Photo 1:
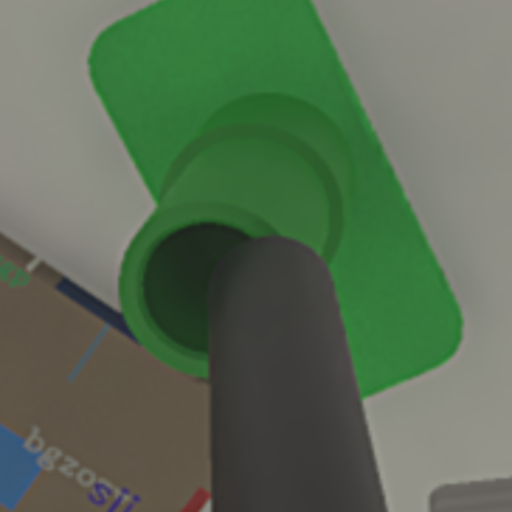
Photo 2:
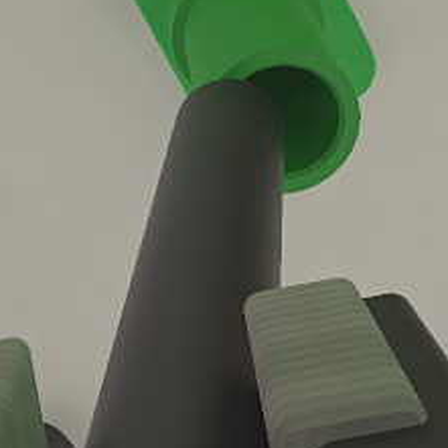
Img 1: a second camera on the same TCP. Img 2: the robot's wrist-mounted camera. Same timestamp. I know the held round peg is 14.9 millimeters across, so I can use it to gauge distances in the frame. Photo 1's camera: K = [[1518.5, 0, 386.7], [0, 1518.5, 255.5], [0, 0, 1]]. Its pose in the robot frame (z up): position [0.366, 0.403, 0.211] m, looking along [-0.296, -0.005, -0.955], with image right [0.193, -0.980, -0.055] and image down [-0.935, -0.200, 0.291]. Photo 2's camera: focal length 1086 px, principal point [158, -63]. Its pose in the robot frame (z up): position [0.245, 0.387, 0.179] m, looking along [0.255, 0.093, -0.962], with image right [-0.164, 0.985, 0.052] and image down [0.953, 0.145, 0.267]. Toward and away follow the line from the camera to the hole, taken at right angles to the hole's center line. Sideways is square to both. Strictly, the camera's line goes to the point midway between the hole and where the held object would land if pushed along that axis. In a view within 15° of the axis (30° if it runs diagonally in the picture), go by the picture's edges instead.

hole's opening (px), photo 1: [210, 291]
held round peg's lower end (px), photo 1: [271, 295]
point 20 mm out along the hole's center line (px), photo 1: [179, 350]
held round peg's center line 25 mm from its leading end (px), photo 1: [283, 385]
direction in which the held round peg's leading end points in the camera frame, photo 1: [-0.12, -0.34, 0.93]
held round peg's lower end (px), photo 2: [229, 130]
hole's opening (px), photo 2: [281, 122]
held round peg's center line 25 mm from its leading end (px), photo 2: [216, 215]
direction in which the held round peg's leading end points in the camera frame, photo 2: [0.12, -0.22, 0.97]
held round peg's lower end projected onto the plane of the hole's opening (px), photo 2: [228, 125]
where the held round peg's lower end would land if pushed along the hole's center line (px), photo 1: [273, 291]
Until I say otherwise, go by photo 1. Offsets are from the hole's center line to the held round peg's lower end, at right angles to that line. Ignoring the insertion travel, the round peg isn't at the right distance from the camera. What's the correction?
Move it farther from the camera.
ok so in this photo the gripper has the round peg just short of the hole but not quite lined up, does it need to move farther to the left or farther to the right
farther to the left
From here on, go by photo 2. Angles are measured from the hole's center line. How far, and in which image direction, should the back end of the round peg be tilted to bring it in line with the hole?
9° to the right
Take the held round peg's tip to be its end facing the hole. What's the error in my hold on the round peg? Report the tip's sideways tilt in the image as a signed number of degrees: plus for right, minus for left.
9°
